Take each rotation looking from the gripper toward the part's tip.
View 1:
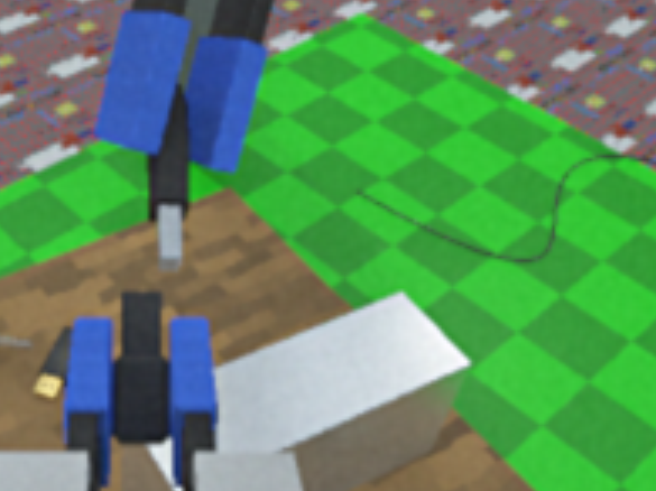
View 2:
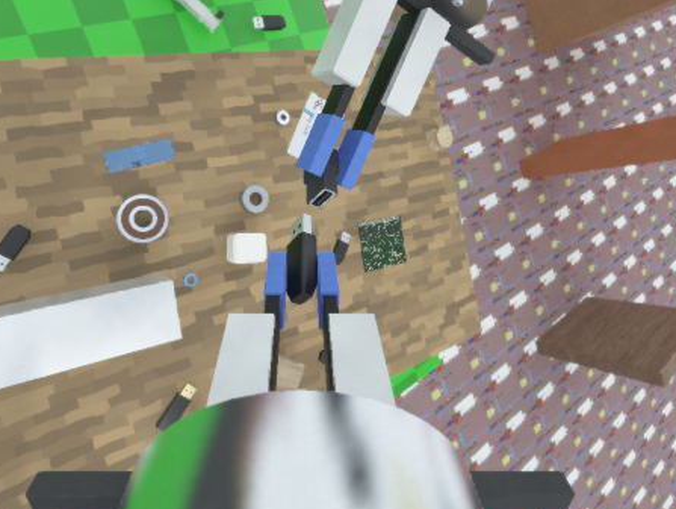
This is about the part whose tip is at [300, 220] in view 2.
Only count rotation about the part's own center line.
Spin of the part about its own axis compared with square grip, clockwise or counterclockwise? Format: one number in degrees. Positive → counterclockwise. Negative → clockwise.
-30

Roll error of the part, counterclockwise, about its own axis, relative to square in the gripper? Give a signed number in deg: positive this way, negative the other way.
-30
